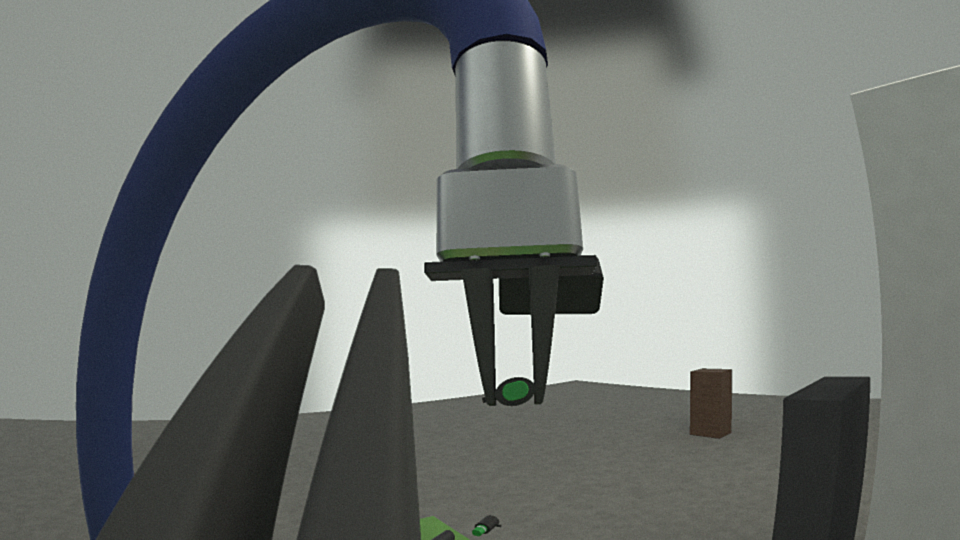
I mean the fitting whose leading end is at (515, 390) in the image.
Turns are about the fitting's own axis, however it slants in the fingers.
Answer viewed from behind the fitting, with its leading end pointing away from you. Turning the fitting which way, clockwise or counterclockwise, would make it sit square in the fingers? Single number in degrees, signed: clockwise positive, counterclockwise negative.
-13
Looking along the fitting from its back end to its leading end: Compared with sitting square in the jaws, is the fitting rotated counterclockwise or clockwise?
Clockwise
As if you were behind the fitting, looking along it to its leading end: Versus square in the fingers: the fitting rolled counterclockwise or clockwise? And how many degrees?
Clockwise, 13°
